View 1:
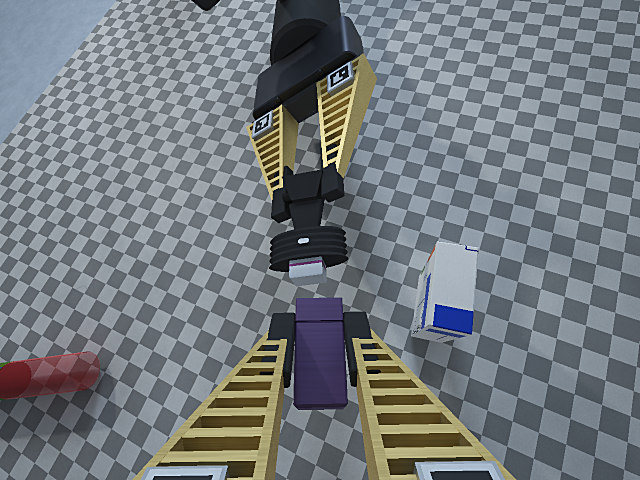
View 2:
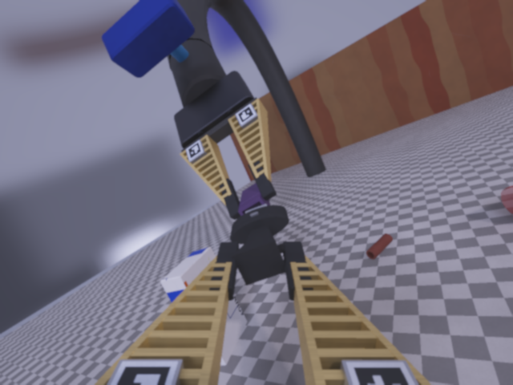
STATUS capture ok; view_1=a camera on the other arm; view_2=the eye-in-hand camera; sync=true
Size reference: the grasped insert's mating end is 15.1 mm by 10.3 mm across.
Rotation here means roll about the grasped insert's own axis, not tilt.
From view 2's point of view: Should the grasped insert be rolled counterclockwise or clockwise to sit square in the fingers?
clockwise
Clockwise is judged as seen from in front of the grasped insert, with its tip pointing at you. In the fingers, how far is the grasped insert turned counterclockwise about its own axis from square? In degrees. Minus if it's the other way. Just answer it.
-21
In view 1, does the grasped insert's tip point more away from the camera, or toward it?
toward
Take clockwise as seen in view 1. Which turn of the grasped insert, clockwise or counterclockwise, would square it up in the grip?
counterclockwise
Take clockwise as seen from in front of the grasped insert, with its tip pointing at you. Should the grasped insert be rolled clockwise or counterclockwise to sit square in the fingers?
counterclockwise
